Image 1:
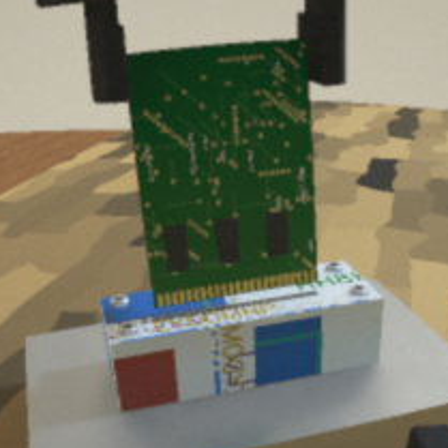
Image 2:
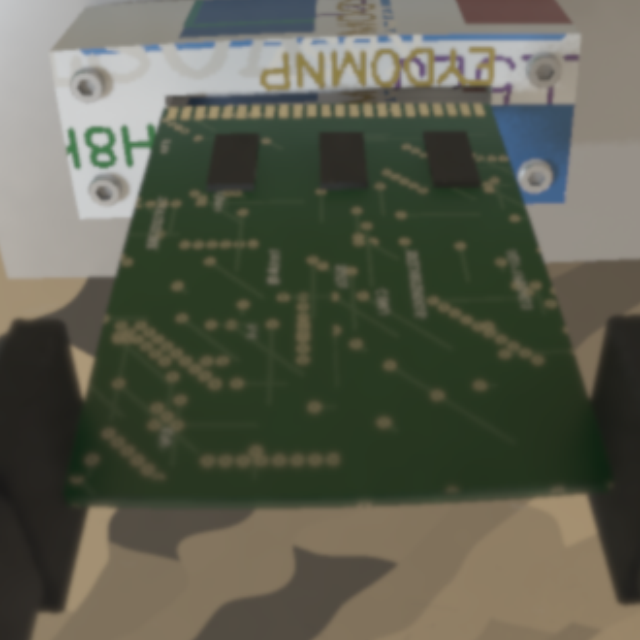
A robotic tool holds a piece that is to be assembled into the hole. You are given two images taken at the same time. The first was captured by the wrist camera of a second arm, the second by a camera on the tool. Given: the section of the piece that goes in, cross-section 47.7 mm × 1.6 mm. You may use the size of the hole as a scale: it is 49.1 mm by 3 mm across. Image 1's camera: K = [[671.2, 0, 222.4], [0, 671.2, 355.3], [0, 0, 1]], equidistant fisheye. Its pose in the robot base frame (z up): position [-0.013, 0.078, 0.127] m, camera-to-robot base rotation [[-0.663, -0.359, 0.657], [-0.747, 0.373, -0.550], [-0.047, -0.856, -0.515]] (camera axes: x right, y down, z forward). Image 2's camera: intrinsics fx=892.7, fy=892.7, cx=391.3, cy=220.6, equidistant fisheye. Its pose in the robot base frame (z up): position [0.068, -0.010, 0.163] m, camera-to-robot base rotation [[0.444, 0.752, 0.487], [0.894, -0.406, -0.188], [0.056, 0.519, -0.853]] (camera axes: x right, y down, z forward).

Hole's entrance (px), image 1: (237, 305)
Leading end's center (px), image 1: (237, 293)
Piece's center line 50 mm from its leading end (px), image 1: (222, 115)
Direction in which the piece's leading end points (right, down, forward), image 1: [0.08, 0.89, 0.45]
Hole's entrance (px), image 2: (327, 98)
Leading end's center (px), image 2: (327, 108)
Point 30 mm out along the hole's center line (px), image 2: (326, 198)
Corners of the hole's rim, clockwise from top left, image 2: (164, 95), (492, 85), (491, 103), (166, 113)
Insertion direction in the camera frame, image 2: [-0.06, -0.52, 0.85]
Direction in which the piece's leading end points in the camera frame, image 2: [-0.07, -0.58, 0.81]
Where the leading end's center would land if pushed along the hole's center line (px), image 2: (327, 98)
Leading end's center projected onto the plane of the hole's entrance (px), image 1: (238, 305)
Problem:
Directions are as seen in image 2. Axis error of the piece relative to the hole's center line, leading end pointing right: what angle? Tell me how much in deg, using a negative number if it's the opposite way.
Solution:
-1
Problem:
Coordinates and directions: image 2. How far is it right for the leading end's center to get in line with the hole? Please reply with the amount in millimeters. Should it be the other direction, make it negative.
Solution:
+0.1
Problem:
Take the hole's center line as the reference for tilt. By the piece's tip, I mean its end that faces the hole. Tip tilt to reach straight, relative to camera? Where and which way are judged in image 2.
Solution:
4° away from the camera.
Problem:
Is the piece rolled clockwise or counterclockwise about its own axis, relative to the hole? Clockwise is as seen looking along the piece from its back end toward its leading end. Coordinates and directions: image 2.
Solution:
Clockwise
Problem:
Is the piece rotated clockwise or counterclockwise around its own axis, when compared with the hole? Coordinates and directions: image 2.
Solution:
Clockwise
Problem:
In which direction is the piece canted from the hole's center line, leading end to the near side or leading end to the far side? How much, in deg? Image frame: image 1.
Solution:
Near side, 4 degrees
